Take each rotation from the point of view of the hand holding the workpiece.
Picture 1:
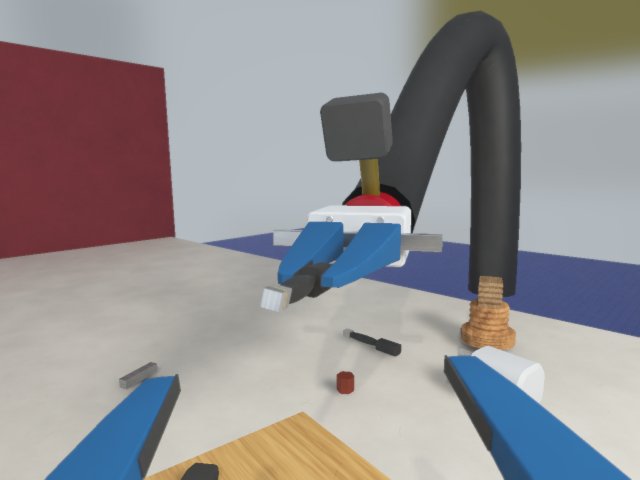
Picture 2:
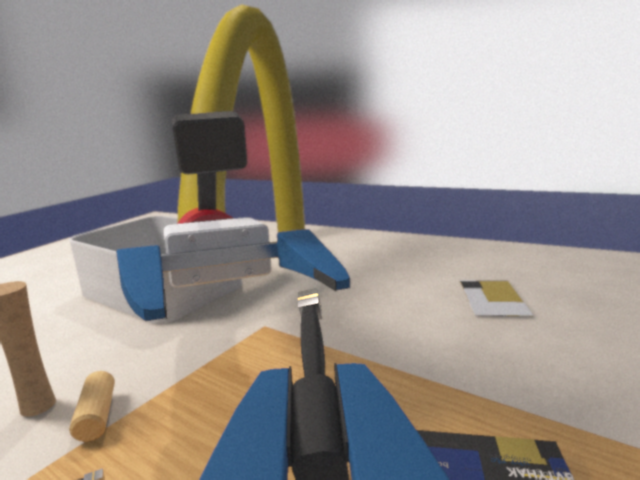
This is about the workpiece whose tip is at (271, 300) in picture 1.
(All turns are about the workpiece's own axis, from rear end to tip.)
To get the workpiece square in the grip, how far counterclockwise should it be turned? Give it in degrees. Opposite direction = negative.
-11
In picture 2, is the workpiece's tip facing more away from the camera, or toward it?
Away
